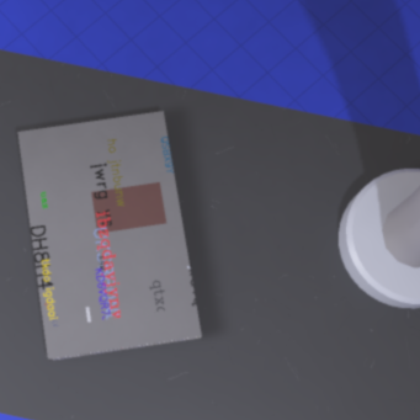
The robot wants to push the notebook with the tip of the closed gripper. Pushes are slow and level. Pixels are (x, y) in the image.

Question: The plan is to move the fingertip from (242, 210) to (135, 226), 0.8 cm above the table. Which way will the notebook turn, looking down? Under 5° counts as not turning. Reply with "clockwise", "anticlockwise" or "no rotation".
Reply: no rotation

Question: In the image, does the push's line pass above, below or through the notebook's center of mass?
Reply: Through it

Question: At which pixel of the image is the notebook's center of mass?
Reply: (107, 233)

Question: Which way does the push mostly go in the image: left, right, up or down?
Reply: left
